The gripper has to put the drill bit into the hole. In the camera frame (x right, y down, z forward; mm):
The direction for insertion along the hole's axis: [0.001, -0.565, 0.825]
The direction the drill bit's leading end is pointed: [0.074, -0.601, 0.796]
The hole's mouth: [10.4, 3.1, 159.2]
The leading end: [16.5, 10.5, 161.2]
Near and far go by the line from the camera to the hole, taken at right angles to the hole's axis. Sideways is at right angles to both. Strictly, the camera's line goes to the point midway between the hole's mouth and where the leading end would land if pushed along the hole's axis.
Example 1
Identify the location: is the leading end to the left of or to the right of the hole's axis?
right

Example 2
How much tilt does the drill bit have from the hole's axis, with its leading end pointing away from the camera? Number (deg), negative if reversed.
-2

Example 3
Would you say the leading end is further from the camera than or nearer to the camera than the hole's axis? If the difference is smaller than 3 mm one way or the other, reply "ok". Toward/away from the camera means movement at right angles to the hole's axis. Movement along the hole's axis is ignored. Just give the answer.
further

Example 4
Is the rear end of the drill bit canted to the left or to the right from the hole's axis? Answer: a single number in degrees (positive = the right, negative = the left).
-4
